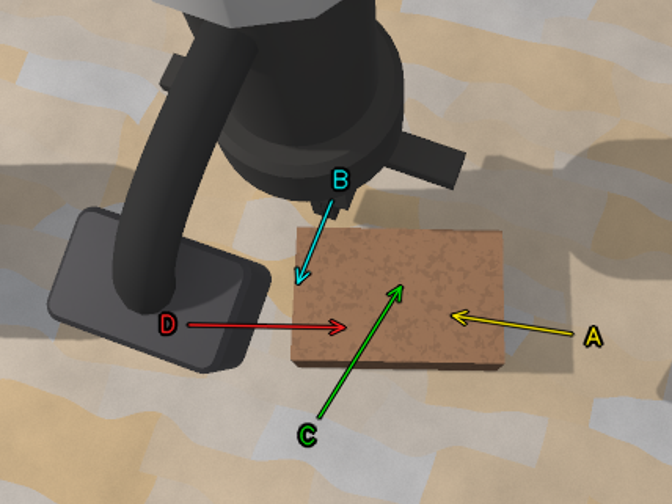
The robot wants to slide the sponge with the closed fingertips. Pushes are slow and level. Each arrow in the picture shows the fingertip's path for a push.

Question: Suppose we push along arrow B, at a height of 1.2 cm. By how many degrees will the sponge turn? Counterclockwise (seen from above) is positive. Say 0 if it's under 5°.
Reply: 27
